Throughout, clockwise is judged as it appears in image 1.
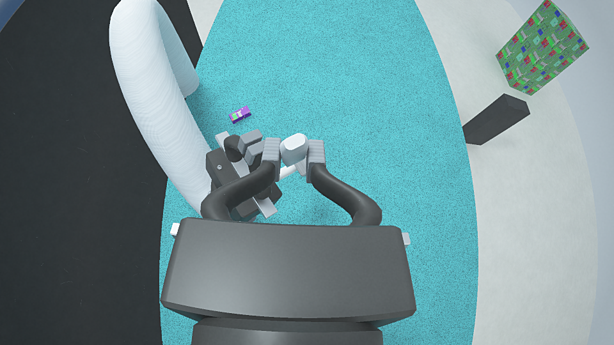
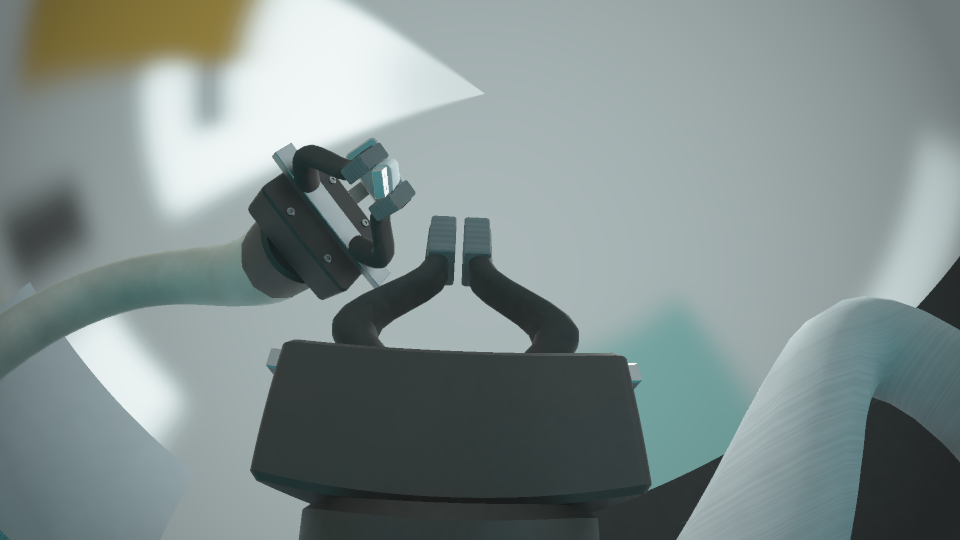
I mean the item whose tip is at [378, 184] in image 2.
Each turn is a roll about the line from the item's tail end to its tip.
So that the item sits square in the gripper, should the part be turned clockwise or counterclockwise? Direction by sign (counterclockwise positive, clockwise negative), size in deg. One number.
-29.7
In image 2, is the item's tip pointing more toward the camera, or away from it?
toward
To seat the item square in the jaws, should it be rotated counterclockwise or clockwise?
clockwise
